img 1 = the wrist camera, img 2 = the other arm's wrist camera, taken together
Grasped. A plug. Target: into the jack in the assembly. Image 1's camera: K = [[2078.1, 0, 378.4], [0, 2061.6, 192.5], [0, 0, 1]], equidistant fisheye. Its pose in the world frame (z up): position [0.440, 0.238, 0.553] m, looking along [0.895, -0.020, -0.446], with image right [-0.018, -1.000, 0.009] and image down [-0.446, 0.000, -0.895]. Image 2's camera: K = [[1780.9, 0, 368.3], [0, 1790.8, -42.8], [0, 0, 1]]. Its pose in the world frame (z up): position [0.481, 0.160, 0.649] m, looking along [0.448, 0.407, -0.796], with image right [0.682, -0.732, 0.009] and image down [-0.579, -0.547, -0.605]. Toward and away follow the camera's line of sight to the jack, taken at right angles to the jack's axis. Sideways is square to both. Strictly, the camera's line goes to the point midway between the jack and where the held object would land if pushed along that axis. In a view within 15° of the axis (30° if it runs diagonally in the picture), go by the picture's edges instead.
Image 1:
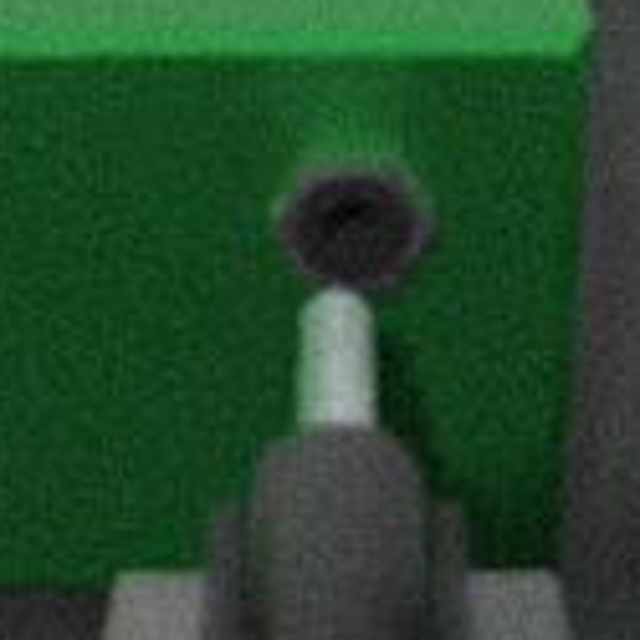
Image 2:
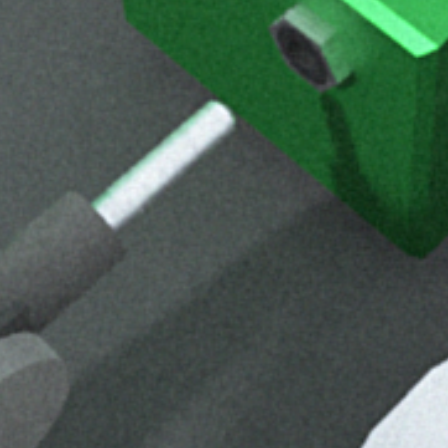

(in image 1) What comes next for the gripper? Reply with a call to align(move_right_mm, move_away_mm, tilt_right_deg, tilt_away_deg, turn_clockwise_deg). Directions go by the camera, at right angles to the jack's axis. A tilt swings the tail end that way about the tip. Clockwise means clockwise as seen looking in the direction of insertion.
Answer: align(1.0, -0.5, 0, 0, 0)
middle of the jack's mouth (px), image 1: (352, 228)
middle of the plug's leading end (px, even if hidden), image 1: (336, 316)
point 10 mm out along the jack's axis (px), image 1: (354, 306)
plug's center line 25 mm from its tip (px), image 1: (336, 572)
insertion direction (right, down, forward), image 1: [-0.02, -0.45, 0.89]
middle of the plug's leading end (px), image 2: (226, 112)
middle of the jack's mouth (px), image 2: (302, 55)
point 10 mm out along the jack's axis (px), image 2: (235, 114)
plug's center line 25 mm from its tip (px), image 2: (42, 272)
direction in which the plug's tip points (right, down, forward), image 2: [0.68, -0.58, 0.45]
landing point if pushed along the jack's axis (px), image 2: (295, 52)
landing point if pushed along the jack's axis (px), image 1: (336, 235)
